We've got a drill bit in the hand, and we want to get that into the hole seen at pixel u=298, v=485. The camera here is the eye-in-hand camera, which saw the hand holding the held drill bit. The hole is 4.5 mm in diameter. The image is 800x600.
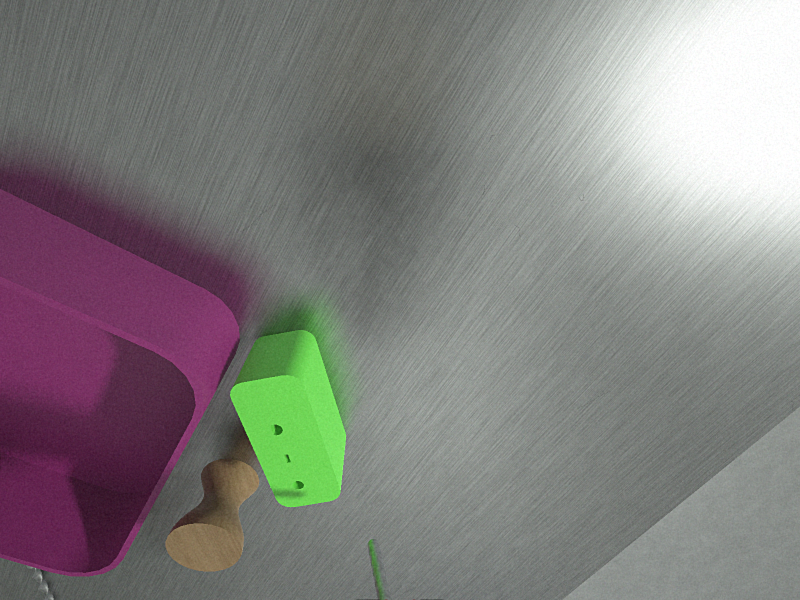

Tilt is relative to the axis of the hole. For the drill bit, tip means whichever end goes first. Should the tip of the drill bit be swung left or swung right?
It should be swung right.
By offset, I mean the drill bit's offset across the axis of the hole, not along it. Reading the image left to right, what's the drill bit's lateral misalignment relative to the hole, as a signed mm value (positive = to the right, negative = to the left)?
+29.7 mm
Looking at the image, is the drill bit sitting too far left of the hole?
No
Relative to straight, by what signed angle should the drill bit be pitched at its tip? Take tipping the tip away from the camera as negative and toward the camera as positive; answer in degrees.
+18°
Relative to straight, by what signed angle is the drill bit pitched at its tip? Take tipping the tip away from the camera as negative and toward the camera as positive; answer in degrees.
-18°
